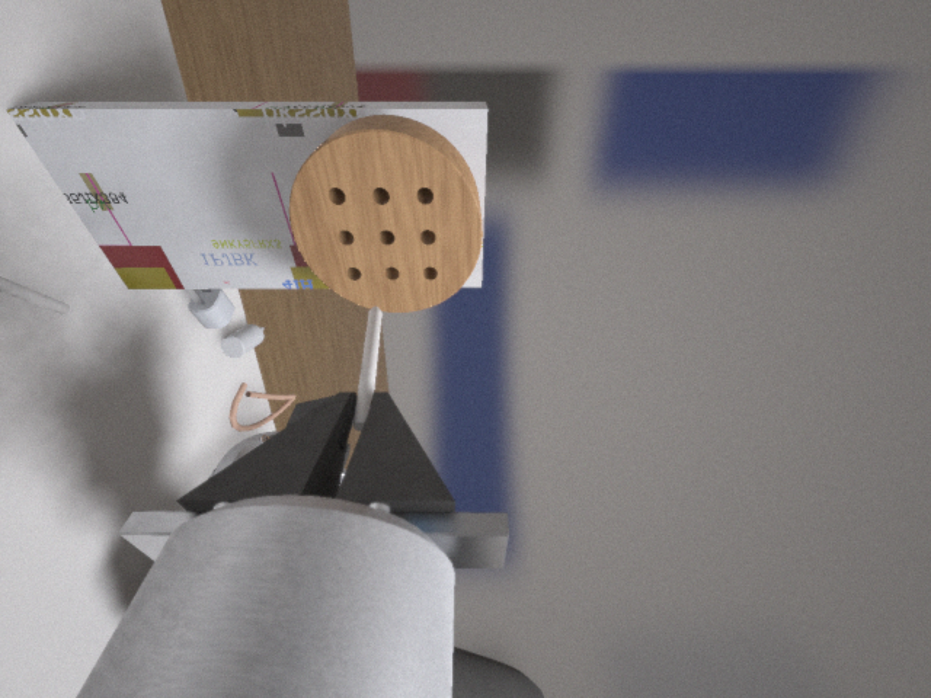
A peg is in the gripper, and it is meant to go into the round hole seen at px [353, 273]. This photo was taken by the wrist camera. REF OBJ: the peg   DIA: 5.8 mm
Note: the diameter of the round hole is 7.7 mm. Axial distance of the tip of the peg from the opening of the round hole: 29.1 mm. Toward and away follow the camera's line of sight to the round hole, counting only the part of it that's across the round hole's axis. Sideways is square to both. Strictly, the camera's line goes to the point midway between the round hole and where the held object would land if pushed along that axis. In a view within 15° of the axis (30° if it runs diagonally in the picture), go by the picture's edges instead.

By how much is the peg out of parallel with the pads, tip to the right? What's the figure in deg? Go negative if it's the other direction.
-5.1

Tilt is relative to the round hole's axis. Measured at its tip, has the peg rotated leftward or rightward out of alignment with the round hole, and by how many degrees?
Leftward, 5.7°

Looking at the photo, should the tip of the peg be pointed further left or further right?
It should be pointed further right.

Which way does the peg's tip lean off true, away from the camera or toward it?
Toward

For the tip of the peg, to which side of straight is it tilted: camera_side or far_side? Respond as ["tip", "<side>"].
["tip", "camera_side"]

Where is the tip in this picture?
[375, 308]

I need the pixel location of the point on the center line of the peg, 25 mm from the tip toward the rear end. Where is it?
[371, 346]

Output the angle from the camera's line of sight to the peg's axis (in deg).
40.1

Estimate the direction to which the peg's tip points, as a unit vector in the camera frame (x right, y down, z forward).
[-0.09, -0.72, 0.69]

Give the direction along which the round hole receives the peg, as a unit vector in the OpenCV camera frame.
[-0.01, -0.66, 0.75]

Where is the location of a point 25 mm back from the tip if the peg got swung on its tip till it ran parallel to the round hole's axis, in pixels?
[366, 343]

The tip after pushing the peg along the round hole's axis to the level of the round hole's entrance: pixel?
[385, 275]
